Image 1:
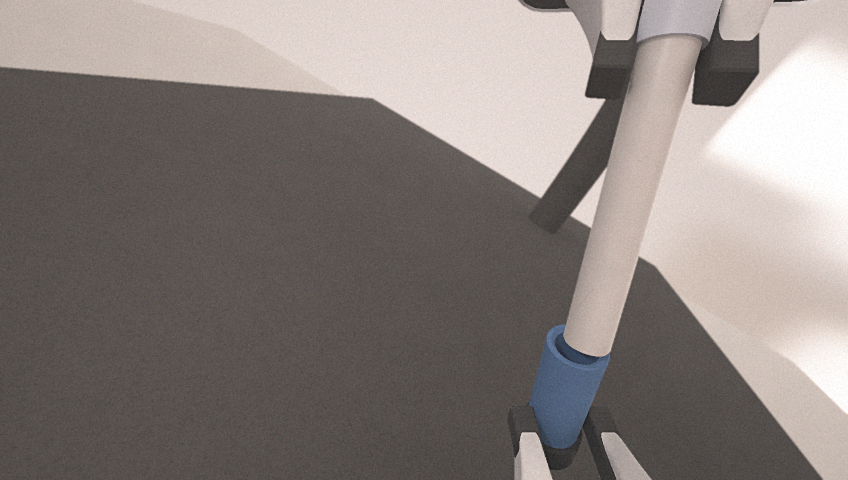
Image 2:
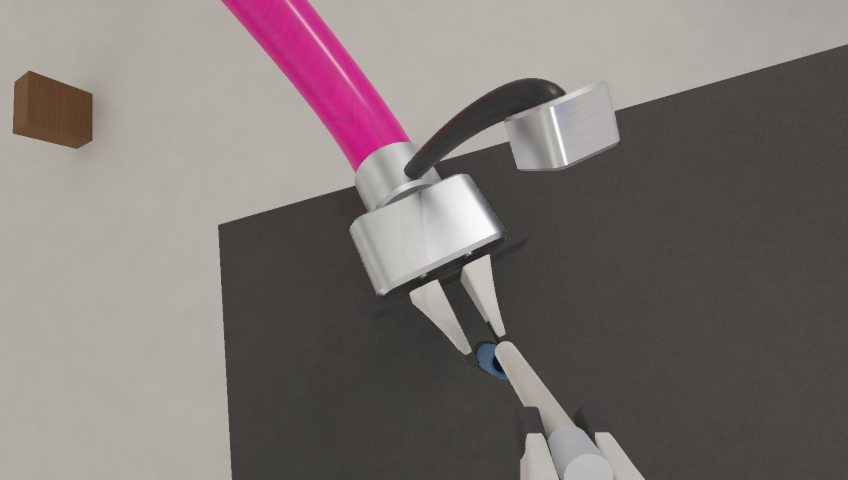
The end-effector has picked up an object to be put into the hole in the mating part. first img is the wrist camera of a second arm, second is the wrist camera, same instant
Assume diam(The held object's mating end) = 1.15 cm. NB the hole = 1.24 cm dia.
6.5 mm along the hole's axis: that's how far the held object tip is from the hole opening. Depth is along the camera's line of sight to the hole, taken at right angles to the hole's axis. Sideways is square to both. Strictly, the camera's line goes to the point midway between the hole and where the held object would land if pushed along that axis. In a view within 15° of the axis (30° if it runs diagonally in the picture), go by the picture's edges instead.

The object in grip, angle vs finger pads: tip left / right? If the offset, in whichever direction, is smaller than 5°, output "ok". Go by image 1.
ok

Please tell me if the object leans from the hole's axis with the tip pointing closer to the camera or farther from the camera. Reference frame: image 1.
closer

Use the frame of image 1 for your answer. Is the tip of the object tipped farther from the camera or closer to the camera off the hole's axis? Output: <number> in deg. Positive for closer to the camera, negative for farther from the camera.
19

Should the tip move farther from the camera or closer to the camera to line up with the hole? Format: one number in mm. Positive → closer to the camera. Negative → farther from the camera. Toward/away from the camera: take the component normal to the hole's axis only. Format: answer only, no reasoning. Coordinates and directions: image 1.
-6.3

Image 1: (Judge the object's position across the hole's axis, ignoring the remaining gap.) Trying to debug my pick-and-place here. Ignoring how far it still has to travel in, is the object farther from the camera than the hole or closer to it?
Closer

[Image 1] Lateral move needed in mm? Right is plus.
-1.8 mm
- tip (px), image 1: (585,345)
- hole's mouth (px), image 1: (577,344)
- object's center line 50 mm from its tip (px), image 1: (638,153)
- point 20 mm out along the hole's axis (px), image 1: (595,290)
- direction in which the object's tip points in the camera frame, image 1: [-0.15, 0.97, 0.21]
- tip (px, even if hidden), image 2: (505,351)
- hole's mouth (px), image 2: (504,362)
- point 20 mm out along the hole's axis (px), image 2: (515,366)
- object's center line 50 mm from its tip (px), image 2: (540,404)
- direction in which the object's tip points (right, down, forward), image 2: [-0.02, -0.07, 1.00]
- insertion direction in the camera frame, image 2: [-0.02, 0.27, 0.96]
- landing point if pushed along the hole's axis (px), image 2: (502,350)
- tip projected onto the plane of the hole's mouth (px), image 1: (579,362)

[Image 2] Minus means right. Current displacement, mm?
0.9 mm

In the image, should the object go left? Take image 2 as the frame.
No
